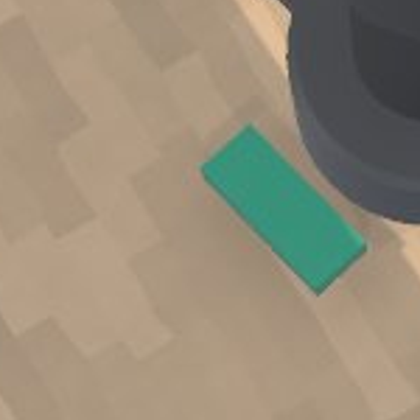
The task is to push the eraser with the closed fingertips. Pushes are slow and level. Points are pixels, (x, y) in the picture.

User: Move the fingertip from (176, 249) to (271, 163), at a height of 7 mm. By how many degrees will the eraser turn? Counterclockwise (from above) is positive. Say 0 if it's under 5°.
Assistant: -43
